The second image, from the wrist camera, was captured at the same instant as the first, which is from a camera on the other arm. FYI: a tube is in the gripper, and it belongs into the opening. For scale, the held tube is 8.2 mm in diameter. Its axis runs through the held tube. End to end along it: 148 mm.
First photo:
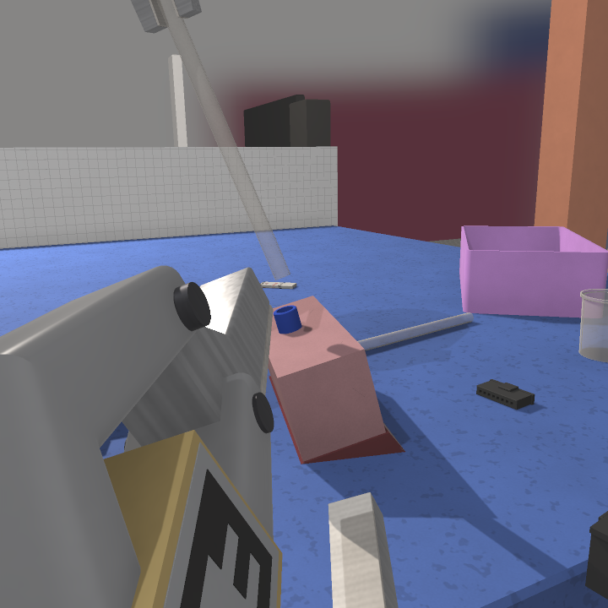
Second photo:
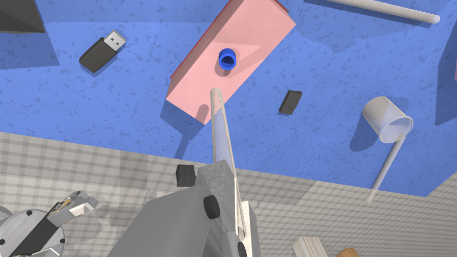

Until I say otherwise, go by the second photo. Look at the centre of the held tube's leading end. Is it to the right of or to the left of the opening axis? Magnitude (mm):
9.5 mm left
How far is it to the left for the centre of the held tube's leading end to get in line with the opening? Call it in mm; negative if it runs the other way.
-9.5
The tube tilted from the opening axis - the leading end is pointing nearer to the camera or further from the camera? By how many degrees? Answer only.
11.3 deg further
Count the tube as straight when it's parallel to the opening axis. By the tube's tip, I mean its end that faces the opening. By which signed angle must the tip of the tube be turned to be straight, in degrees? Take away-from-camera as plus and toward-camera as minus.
-11.3°
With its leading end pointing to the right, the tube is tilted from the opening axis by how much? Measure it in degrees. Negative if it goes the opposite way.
-2.0
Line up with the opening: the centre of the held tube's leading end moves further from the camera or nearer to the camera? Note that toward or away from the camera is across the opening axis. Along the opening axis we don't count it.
nearer
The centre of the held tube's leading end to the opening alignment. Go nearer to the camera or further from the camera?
nearer
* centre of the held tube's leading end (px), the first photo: (282, 277)
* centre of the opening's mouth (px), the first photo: (284, 309)
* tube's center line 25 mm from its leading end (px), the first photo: (262, 229)
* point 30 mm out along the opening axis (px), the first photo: (268, 256)
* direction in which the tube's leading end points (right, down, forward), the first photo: [0.39, 0.92, 0.12]
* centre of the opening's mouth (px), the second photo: (227, 62)
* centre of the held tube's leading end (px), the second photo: (216, 93)
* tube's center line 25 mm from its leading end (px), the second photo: (217, 103)
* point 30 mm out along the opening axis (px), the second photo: (229, 79)
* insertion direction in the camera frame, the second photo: [-0.04, -0.54, 0.84]
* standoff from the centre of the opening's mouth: 21.0 mm
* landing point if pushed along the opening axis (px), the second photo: (215, 80)
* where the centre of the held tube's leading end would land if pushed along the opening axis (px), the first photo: (294, 316)
